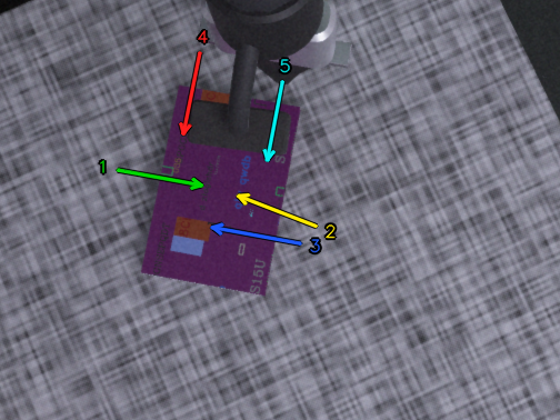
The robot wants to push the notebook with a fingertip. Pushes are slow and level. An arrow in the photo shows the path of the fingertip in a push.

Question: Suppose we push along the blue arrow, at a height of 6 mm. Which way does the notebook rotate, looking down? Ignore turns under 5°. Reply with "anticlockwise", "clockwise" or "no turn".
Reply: clockwise
